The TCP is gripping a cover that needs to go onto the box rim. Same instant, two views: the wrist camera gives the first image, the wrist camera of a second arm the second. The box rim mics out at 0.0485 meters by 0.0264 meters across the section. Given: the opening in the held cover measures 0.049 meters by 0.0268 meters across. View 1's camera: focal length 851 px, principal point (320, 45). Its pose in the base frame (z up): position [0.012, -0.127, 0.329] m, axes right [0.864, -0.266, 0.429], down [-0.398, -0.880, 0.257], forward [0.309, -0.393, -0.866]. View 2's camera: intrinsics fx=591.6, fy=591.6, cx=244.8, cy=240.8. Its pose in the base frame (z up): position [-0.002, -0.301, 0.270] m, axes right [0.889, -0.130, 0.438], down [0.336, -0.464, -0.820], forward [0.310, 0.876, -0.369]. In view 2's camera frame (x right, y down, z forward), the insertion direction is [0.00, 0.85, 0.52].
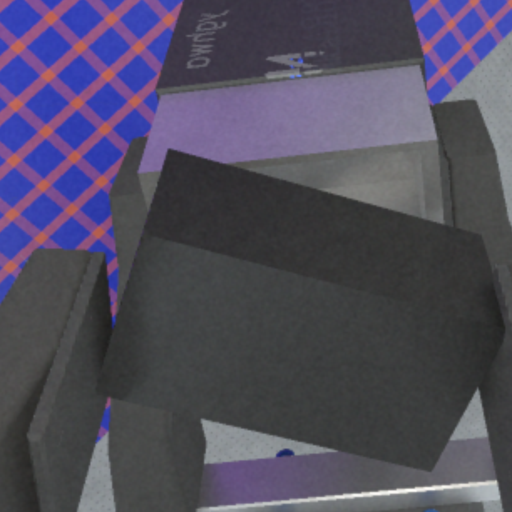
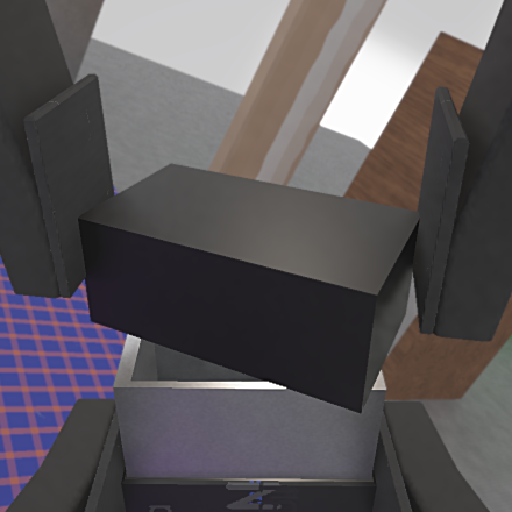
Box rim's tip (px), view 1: (297, 220)
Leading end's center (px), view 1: (300, 262)
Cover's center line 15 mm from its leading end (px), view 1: (298, 329)
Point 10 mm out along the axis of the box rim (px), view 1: (297, 261)
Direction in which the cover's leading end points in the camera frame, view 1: [-0.01, -0.41, 0.91]
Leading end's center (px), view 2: (250, 319)
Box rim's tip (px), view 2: (249, 339)
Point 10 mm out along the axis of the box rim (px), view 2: (250, 298)
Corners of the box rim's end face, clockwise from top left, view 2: (137, 297), (362, 299), (386, 389), (112, 387)
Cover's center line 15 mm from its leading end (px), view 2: (251, 248)
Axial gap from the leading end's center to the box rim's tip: 7.2 mm
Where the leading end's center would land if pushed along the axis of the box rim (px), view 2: (250, 348)
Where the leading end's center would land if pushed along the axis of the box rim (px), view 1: (300, 233)
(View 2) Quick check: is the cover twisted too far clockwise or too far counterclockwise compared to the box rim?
clockwise
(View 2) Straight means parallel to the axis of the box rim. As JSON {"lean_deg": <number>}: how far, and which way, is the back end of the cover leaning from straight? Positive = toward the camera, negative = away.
{"lean_deg": -3.3}
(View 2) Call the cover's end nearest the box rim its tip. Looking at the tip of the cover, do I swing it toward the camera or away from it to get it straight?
Away
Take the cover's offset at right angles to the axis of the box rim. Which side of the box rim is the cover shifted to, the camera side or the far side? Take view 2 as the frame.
The camera side, 2.7 mm.
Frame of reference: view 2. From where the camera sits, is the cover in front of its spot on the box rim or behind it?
in front
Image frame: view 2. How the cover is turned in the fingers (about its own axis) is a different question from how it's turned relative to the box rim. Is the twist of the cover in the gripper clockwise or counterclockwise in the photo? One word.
clockwise
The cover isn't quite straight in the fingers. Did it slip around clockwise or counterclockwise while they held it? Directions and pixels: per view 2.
It slipped around clockwise, 16.5 degrees.
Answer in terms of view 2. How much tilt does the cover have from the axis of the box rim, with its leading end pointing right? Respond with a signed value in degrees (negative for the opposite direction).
-0.4
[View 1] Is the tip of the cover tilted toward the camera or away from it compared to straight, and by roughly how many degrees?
Away from the camera, 3.3°
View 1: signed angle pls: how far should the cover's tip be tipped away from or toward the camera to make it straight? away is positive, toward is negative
-3.3°
